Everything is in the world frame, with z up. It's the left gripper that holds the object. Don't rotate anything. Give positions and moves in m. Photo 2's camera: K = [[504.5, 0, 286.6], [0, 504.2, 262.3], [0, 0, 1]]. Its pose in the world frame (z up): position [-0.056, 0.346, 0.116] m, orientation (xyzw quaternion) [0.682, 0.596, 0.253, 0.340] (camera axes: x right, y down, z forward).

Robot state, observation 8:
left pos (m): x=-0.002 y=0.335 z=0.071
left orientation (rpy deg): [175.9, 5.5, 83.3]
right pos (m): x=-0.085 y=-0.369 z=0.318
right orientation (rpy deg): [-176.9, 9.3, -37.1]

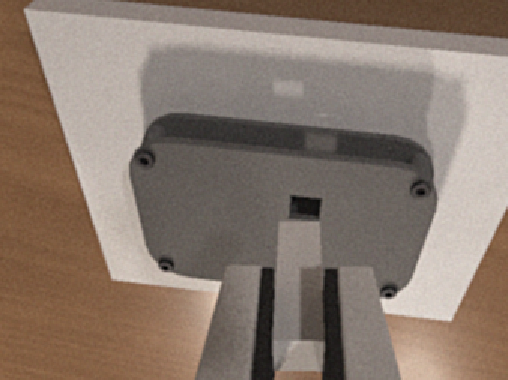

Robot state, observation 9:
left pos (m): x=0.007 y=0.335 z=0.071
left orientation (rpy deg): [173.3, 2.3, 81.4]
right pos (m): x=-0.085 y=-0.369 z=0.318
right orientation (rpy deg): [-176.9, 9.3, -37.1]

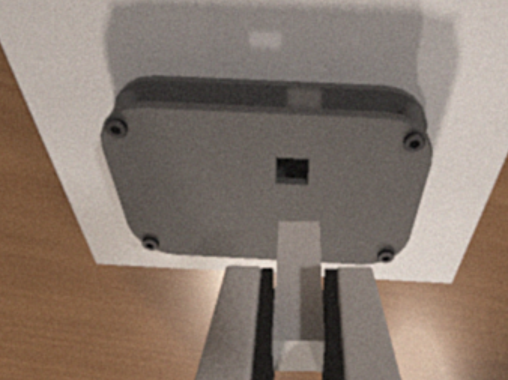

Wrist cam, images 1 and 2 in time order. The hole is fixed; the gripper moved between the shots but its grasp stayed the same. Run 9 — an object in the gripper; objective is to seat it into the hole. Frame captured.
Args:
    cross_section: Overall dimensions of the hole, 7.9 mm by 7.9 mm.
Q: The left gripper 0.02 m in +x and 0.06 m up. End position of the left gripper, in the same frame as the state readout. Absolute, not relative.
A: x=0.027 y=0.335 z=0.131
